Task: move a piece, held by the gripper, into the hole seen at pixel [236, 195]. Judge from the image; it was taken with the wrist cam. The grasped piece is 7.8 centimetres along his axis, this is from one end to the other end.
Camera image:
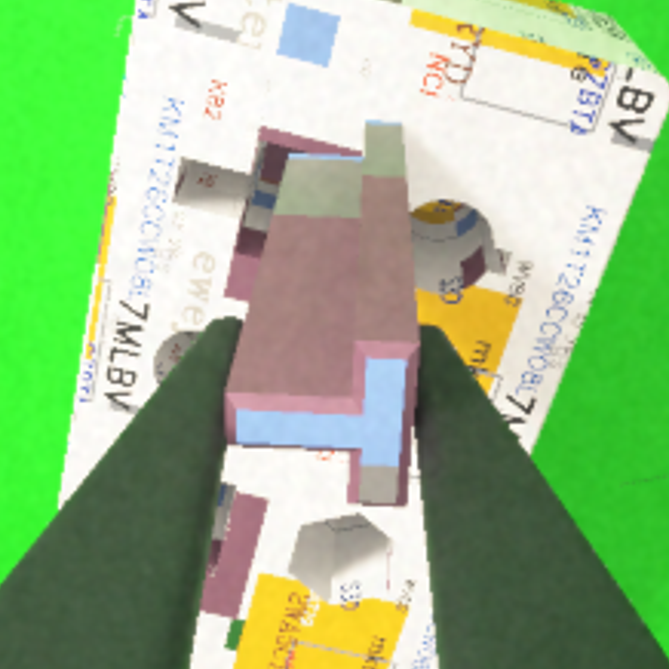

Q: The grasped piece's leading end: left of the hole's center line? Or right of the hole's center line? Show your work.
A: Tip at (344, 171), hole at (236, 195)
Gap along the axis ≈ 0.5 mm
Pushed straight in, it lands at (344, 170)
Its miss has a component of 98.4 px right
Scale that way ≈ 6.74 px/mm
Offset = 98.4 / 6.74 = 14.6 mm
Final answer: right

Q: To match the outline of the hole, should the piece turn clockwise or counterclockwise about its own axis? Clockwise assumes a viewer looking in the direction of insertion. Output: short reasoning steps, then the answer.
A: Across its tip, its midline runs from (296, 169) to (391, 173)
Matched to the hole, that would run from (297, 159) to (390, 183)
So it's rolled about 12° counterclockwise
Final answer: clockwise

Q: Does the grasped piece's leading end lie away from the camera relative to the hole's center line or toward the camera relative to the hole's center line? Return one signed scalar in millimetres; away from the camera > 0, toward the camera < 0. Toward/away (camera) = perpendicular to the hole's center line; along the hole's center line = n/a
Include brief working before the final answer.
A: Tip at (344, 171), hole at (236, 195)
Gap along the axis ≈ 0.5 mm
Pushed straight in, it lands at (344, 170)
Its miss has a component of 52.3 px toward the camera
Scale that way ≈ 6.41 px/mm
Offset = 52.3 / 6.41 = 8.2 mm
Final answer: -8.2

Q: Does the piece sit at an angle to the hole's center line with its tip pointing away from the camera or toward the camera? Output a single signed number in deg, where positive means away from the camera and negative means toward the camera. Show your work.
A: If it were straight, the piece would be seen about 18° from end-on
It's seen about 16° from end-on
Its back end leans 18 - 16 = 2° toward the camera, so its tip points away from the camera
Final answer: 2

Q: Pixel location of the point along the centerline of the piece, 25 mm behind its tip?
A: (338, 227)

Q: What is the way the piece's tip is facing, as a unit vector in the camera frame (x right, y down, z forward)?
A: [0.03, -0.45, 0.89]

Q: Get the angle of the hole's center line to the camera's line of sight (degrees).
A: 21

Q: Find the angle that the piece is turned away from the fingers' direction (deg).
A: 3

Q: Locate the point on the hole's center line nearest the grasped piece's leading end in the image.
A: (235, 196)
